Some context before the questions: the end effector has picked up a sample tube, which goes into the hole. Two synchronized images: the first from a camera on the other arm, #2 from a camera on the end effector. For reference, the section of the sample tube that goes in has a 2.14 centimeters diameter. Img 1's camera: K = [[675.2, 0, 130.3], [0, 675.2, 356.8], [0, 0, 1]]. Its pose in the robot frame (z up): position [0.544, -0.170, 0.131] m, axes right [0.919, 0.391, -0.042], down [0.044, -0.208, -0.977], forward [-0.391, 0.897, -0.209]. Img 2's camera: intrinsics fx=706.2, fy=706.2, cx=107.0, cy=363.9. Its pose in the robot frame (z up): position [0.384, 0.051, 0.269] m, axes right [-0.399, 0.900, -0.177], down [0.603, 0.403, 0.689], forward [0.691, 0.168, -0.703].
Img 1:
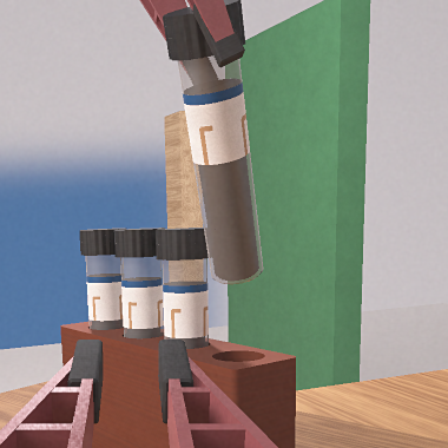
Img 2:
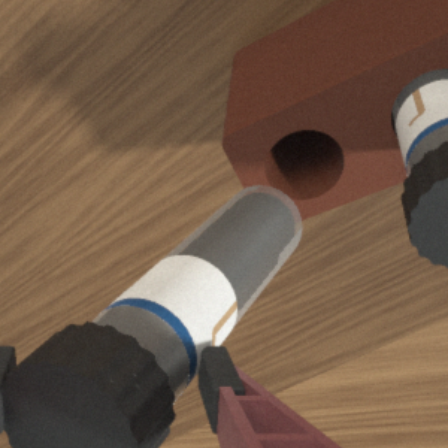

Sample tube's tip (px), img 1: [237, 273]
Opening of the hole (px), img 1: [238, 356]
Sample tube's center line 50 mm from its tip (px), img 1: [221, 153]
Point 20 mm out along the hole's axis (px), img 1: [238, 311]
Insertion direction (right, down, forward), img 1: [0.04, 0.98, 0.21]
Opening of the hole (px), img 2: [304, 166]
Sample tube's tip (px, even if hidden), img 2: [262, 224]
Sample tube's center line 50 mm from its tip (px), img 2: [188, 303]
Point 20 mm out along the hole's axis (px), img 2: [305, 200]
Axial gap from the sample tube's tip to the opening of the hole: 37.4 mm
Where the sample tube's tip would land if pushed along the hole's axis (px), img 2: [265, 156]
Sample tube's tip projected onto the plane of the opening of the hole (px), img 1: [238, 361]
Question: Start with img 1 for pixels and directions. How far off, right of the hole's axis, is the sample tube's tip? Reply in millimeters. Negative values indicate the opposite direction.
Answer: -0.2
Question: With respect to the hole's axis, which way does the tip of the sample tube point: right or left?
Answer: Right
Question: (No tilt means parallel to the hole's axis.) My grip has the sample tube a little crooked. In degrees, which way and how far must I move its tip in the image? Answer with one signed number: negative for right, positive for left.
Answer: 6°
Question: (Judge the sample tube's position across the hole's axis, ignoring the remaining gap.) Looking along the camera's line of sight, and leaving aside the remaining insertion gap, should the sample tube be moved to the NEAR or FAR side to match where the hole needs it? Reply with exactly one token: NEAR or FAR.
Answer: FAR
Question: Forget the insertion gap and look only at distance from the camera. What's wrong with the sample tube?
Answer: Too close to the camera.
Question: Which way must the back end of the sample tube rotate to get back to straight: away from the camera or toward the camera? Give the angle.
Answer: Away from the camera, 20°
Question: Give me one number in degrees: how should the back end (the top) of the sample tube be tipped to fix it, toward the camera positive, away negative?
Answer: -20°
